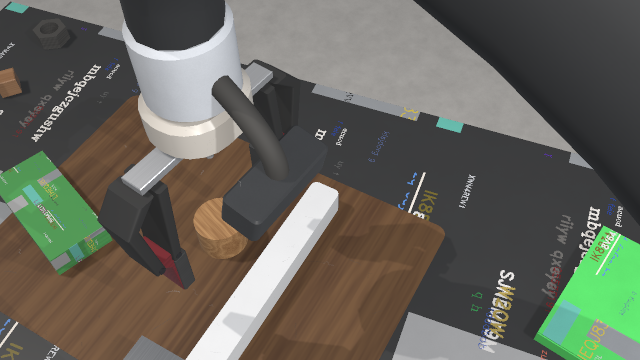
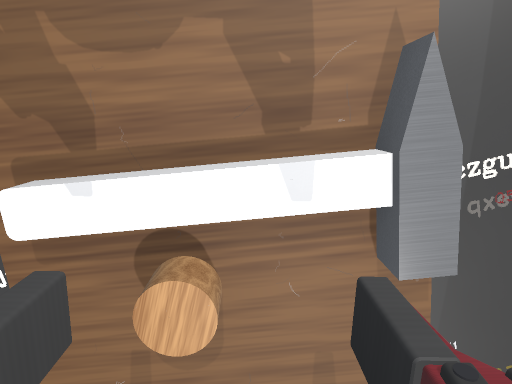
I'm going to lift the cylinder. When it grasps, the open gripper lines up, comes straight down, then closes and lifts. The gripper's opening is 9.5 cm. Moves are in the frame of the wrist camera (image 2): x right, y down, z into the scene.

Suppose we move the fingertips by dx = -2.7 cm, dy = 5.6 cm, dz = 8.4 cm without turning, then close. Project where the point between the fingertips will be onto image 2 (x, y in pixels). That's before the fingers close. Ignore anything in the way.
(185, 353)

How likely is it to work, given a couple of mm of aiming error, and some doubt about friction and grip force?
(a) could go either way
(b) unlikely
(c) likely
b

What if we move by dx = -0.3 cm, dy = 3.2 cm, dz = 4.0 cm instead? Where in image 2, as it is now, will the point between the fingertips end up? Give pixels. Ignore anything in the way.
(218, 348)

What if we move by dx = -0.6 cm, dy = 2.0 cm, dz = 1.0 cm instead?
(199, 356)

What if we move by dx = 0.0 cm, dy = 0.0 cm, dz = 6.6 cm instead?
(229, 266)

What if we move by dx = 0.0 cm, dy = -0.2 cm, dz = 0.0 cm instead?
(214, 303)

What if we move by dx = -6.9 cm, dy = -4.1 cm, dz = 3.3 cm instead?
(64, 189)

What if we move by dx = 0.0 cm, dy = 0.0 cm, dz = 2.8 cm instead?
(221, 286)

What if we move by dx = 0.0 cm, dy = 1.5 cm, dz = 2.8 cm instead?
(221, 322)
